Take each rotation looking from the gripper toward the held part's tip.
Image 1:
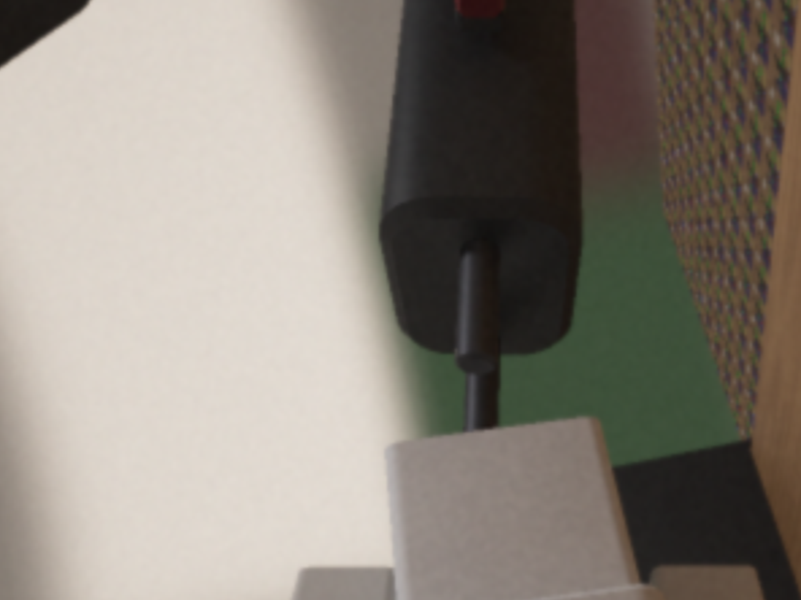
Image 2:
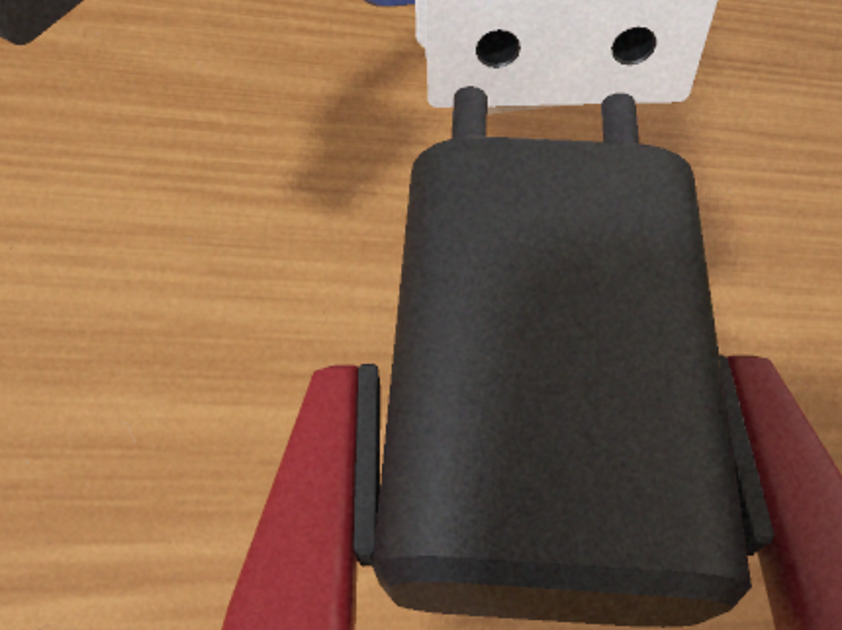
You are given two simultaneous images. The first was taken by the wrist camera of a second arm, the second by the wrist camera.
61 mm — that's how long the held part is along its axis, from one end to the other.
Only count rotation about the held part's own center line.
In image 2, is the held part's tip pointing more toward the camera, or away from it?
Away
